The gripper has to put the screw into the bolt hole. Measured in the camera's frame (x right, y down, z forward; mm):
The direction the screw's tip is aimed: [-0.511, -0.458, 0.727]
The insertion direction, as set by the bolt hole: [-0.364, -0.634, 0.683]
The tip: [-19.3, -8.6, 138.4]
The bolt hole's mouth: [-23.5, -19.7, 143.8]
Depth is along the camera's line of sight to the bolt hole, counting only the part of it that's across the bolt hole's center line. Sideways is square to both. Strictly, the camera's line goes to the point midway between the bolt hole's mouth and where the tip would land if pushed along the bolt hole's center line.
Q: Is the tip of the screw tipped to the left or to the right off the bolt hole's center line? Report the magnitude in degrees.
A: left, 12 deg
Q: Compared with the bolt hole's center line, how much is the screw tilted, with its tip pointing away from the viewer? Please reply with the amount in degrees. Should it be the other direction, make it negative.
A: 7
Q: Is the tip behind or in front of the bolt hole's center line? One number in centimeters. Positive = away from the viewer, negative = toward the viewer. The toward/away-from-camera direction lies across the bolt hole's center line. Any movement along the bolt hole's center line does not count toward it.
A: 0.4
